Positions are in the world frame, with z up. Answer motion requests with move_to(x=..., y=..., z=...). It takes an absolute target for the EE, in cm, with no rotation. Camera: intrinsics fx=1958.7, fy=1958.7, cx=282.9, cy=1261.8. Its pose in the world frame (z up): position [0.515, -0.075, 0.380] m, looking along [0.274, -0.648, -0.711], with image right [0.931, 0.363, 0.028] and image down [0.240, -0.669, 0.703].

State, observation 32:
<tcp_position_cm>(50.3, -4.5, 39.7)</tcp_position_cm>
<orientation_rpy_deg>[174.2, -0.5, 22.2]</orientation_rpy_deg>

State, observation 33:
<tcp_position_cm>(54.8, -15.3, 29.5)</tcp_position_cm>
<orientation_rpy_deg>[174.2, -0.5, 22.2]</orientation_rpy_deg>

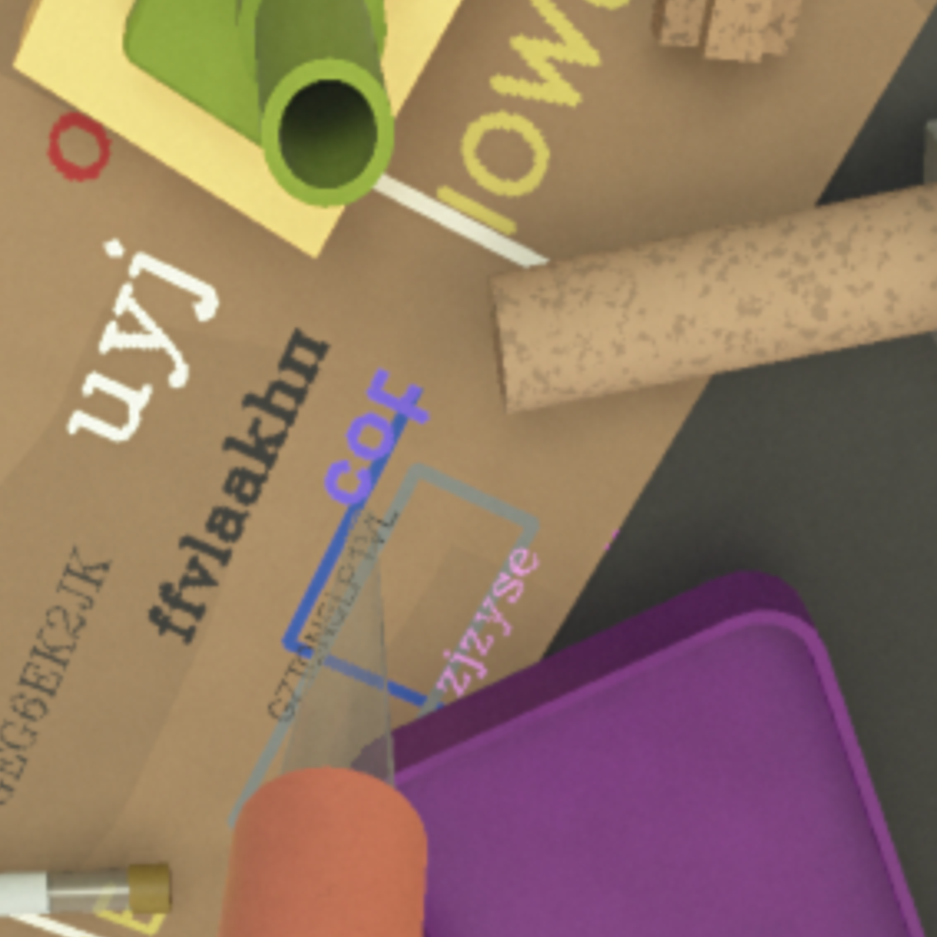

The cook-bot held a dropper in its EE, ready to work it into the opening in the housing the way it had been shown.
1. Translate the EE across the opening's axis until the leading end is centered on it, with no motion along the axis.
move_to(x=54.4, y=-14.2, z=29.5)

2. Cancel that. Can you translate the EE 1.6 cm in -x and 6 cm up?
move_to(x=53.2, y=-15.3, z=35.5)
